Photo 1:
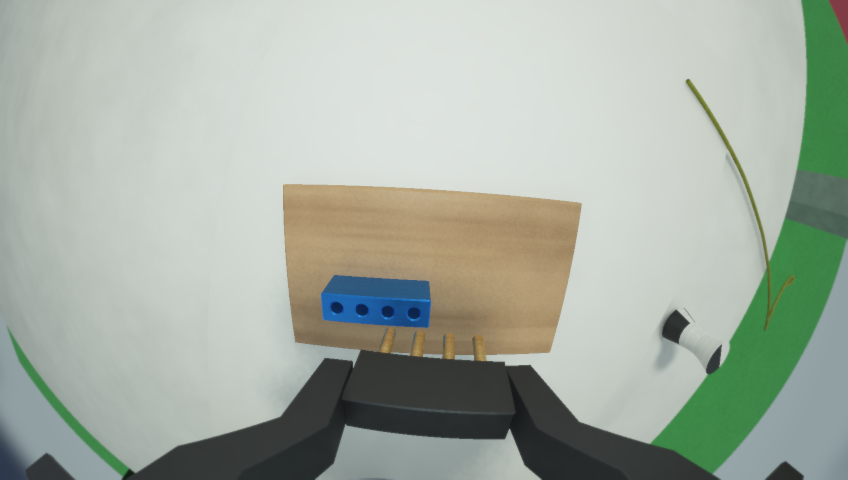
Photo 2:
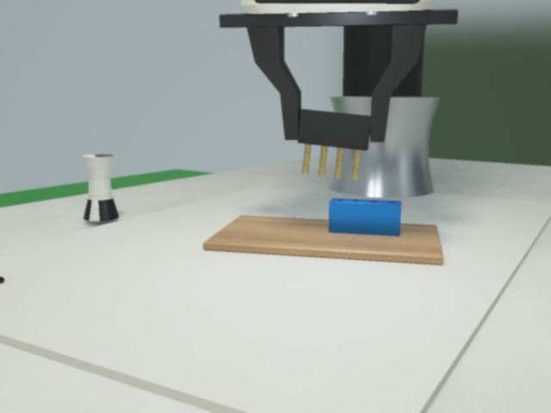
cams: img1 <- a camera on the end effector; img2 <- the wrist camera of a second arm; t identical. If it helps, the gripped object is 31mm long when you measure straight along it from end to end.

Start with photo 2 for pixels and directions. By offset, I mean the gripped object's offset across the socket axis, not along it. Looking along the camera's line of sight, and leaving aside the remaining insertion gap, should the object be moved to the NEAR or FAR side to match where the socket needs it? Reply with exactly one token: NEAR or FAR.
NEAR
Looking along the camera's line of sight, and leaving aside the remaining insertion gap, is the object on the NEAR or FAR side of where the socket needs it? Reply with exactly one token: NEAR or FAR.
FAR
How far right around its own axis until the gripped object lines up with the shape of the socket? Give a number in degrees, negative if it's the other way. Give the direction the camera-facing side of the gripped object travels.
0
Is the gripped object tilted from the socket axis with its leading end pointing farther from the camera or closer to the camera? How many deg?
3 degrees closer
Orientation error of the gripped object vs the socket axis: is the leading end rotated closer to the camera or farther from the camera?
Closer
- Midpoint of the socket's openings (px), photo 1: (374,311)
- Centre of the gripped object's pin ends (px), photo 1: (434,336)
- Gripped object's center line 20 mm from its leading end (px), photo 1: (429,387)
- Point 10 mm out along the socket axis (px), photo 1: (369,328)
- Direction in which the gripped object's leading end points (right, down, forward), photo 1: [0.07, -0.30, 0.95]
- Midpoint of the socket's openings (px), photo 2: (365,200)
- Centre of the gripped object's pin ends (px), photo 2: (329,176)
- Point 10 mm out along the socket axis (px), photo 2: (366,180)
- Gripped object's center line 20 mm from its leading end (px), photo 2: (334,134)
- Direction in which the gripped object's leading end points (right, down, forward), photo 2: [-0.10, 0.98, 0.15]
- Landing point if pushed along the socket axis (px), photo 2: (328,199)
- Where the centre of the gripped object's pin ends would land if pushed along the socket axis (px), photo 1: (432,317)
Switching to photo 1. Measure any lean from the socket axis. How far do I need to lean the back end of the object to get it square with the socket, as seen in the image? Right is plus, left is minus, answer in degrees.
5°
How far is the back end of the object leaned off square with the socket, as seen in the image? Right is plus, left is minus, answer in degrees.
-5°
